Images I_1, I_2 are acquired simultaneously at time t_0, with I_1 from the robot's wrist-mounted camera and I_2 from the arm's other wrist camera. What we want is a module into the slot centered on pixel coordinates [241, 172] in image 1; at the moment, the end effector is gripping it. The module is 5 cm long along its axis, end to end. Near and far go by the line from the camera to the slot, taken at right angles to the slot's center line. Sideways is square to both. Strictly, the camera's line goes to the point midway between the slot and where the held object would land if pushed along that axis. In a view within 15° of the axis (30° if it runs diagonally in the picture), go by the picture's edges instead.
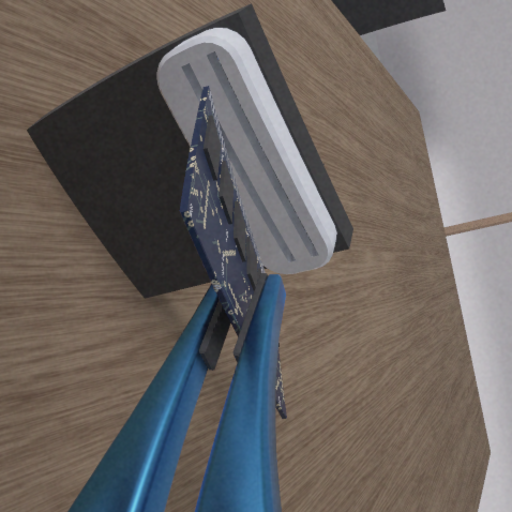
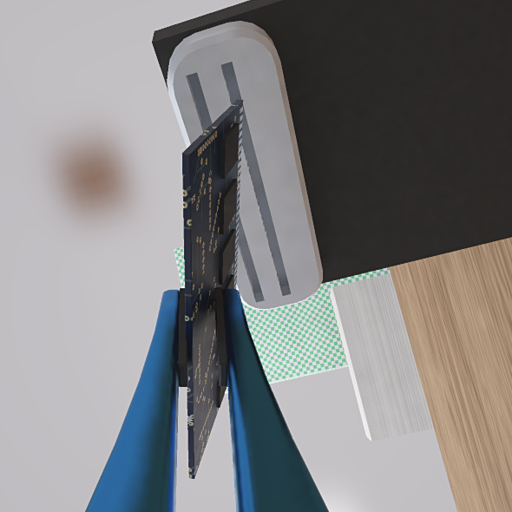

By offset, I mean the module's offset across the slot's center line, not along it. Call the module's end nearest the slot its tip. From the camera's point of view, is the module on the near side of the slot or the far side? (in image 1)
The near side.

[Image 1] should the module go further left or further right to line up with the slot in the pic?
further left

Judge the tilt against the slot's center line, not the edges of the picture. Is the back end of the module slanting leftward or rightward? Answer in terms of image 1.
It slants rightward.

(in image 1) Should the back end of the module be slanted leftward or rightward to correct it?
It should be slanted leftward.

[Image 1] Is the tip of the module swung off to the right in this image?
No.

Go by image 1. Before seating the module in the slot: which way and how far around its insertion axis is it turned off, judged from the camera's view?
clockwise 16°
